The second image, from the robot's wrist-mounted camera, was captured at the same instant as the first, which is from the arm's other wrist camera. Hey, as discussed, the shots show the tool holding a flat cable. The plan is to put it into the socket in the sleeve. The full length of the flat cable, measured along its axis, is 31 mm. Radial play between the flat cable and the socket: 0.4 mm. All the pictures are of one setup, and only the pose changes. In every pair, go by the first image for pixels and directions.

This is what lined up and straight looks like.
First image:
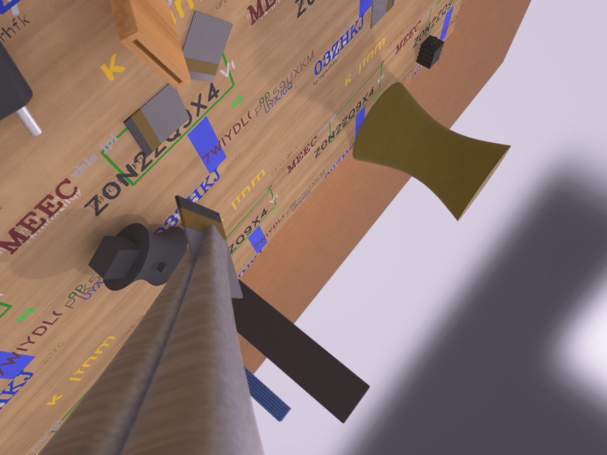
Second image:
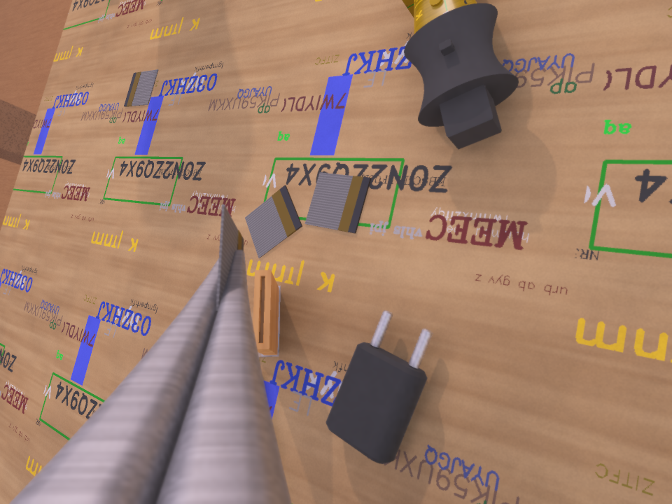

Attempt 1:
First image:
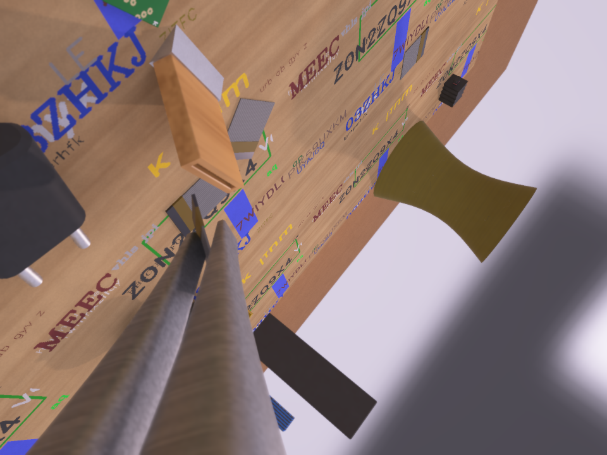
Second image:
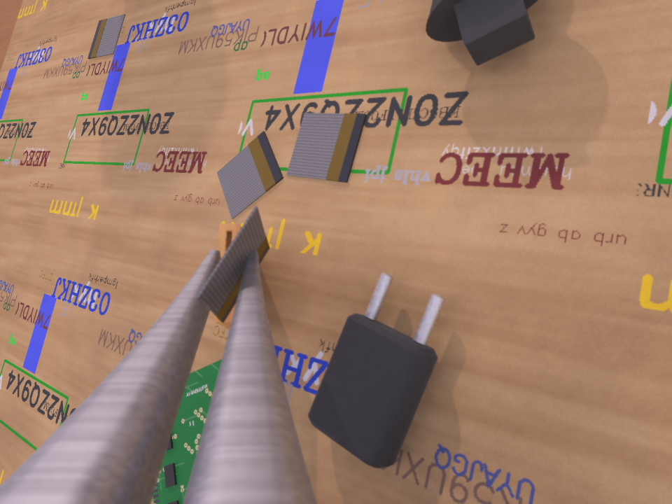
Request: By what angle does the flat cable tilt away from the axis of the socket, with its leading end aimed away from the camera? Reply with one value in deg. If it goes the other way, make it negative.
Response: -4
